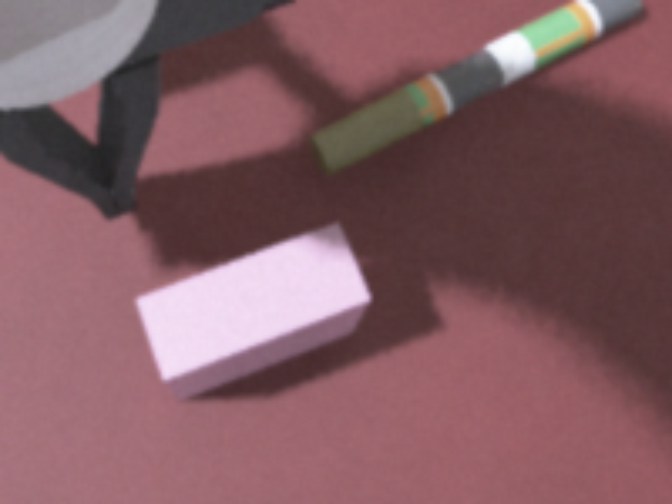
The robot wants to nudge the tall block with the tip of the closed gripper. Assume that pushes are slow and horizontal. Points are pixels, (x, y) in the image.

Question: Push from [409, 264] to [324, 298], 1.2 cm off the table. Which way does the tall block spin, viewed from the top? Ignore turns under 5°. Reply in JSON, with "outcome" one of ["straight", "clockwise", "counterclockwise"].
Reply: {"outcome": "straight"}
